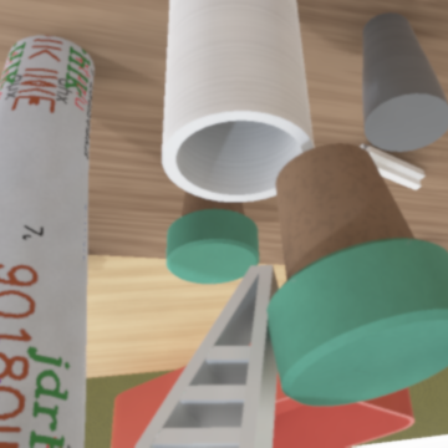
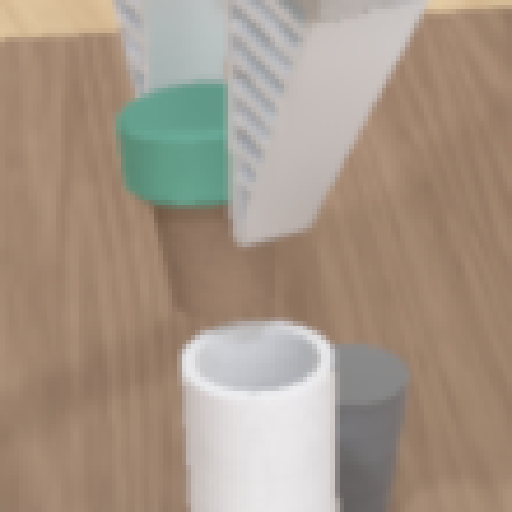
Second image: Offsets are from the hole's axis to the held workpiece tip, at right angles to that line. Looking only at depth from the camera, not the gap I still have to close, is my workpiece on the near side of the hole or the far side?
It's on the far side.

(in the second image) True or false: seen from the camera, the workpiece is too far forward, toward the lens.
False

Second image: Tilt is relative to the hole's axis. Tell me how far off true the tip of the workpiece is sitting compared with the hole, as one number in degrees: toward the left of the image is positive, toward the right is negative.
-4°

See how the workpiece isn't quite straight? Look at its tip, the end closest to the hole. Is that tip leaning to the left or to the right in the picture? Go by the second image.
Right

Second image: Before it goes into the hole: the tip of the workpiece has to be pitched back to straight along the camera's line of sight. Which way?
Away from the lens

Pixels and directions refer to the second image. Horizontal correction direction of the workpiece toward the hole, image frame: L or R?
R
